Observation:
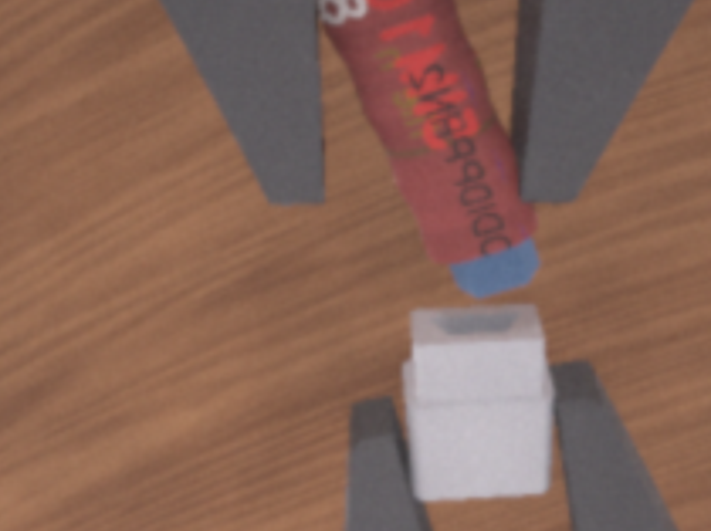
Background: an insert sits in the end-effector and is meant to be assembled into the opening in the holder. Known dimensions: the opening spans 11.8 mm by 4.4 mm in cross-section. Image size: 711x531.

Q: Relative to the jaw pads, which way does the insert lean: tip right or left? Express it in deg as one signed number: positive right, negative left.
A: 21
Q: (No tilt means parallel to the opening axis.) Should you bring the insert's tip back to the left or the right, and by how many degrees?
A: The left, 17°
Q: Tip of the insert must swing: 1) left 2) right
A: 1
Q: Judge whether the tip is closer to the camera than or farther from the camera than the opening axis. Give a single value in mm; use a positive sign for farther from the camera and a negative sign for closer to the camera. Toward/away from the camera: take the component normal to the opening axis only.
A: -5.1
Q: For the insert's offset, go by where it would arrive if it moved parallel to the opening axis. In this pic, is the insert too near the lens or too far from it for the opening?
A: Too near
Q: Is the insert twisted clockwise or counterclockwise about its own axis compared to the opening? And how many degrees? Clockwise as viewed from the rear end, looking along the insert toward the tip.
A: 0°
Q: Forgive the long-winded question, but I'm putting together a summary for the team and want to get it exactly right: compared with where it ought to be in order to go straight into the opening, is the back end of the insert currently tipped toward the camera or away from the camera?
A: Toward
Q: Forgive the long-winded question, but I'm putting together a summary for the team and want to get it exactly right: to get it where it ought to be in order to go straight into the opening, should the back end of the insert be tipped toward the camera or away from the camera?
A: Away
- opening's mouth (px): (476, 324)
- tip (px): (501, 284)
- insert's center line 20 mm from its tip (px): (442, 136)
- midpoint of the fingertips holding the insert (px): (419, 180)
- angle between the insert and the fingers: 22°
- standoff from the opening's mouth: 8.9 mm
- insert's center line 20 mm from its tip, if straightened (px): (498, 125)
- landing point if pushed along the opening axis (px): (502, 347)
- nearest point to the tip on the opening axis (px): (474, 262)
